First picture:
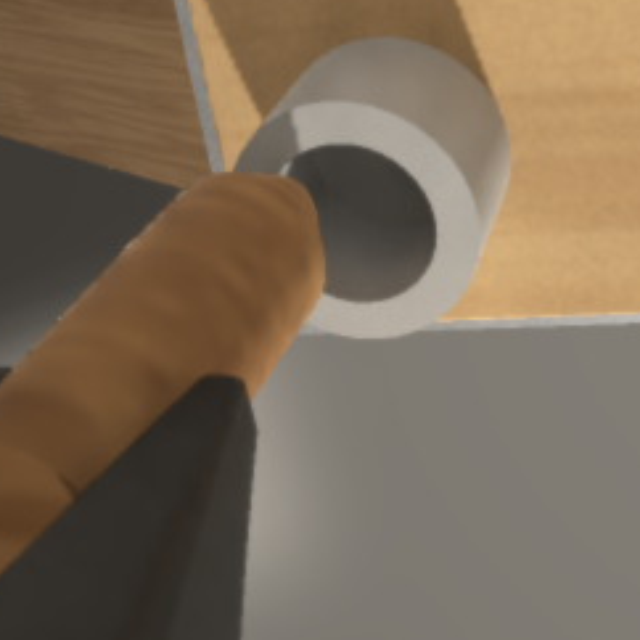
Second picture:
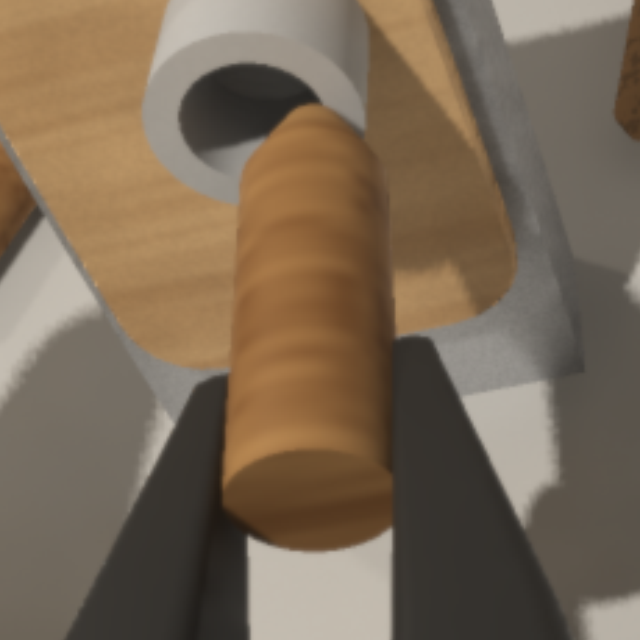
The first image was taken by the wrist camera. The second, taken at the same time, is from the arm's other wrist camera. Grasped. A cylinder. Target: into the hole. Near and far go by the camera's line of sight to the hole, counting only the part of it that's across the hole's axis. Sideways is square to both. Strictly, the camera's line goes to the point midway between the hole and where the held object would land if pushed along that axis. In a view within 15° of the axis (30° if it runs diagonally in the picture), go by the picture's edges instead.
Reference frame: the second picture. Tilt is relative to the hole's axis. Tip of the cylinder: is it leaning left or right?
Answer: Left.

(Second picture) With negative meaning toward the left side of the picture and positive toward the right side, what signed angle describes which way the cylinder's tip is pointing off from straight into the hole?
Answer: -3°

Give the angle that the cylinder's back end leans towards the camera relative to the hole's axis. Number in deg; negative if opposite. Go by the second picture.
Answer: -1

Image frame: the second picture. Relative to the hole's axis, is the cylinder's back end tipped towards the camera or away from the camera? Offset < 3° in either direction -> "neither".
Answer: neither

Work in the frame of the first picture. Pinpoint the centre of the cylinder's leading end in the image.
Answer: (281, 208)

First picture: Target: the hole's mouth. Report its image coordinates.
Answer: (350, 225)

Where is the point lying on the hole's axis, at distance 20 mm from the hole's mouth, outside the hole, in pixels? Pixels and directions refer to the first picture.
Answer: (273, 365)

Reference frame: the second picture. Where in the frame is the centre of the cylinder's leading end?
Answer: (314, 128)

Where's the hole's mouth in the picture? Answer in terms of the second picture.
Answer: (252, 123)

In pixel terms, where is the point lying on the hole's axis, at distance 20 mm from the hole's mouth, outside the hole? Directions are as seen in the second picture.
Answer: (231, 270)

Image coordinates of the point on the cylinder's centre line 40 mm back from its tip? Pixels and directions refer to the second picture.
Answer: (313, 472)

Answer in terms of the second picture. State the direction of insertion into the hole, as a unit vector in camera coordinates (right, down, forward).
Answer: [0.06, -0.60, 0.80]

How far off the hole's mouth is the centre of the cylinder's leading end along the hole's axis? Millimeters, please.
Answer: 0.3 mm

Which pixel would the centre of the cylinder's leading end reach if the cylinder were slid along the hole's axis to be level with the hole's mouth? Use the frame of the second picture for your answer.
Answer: (314, 126)

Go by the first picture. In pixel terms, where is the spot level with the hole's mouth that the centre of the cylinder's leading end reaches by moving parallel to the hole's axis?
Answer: (282, 206)
